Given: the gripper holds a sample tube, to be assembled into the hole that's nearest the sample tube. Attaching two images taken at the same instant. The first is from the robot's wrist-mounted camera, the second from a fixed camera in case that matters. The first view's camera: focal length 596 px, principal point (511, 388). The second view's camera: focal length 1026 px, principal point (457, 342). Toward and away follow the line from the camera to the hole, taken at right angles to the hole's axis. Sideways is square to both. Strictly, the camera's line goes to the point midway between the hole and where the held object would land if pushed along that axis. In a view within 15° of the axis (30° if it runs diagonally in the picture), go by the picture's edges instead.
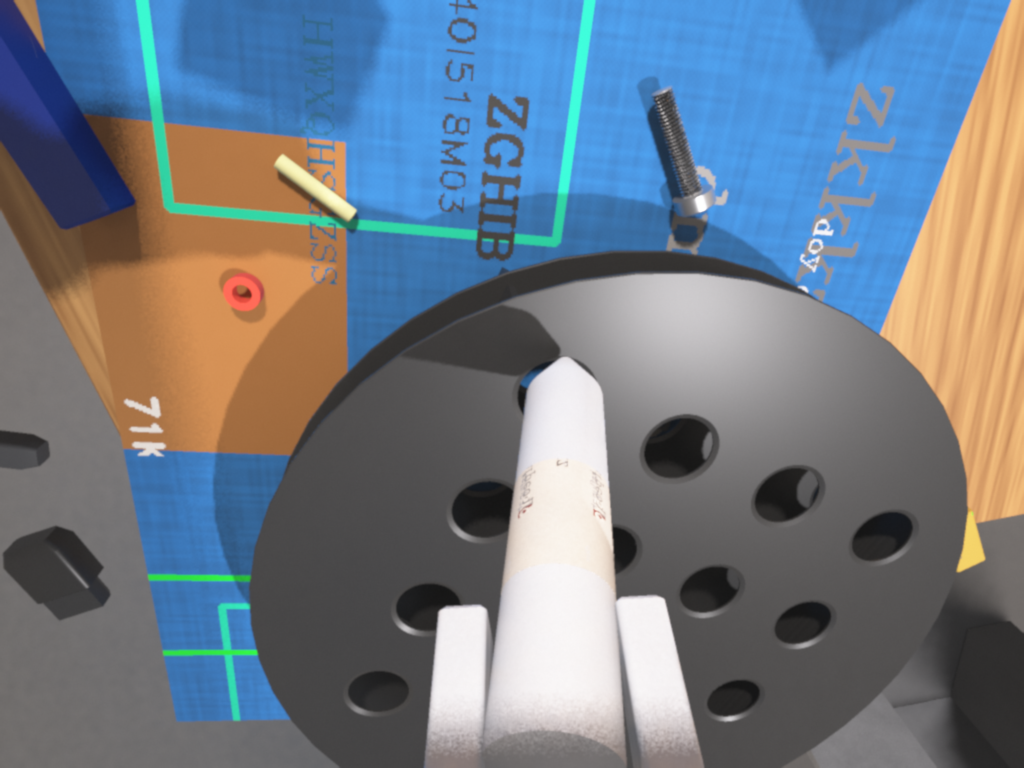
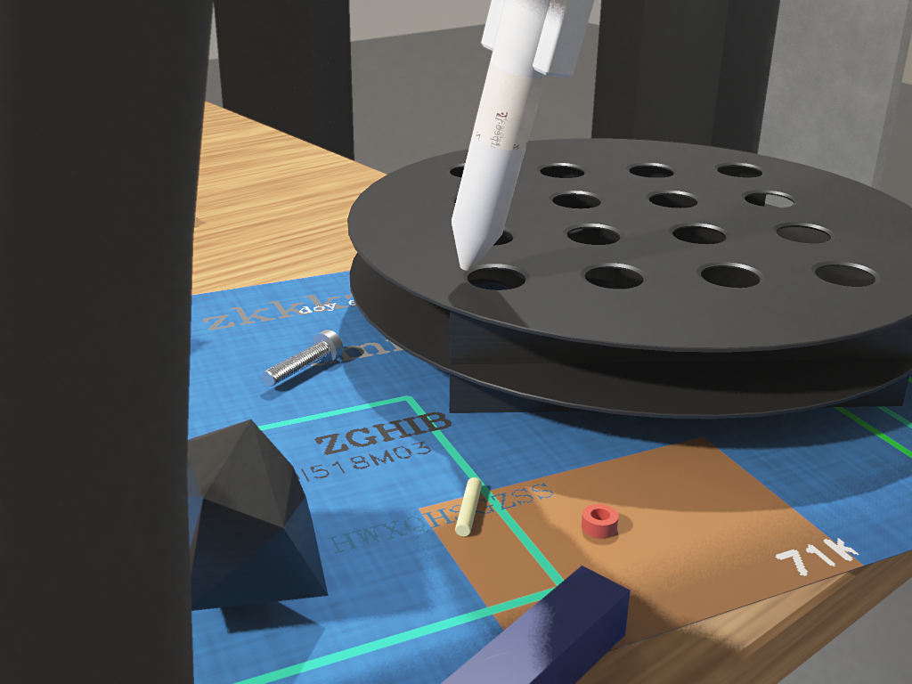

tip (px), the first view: (565, 364)
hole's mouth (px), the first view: (555, 396)
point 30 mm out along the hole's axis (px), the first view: (571, 441)
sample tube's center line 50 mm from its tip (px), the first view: (562, 465)
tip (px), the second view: (466, 267)
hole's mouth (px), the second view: (496, 276)
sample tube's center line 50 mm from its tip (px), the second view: (493, 163)
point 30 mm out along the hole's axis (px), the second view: (498, 212)
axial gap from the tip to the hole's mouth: 6.7 mm
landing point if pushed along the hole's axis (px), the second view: (466, 281)
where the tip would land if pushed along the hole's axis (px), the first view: (561, 356)
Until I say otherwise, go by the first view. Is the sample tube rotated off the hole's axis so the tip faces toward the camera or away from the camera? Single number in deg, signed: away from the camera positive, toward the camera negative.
-3
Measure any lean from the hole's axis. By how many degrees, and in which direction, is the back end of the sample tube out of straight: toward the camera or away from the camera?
3°, away from the camera
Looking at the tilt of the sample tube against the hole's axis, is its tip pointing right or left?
right
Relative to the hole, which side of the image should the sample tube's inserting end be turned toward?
Left
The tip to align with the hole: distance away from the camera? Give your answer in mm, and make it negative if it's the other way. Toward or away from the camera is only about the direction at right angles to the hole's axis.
13.2
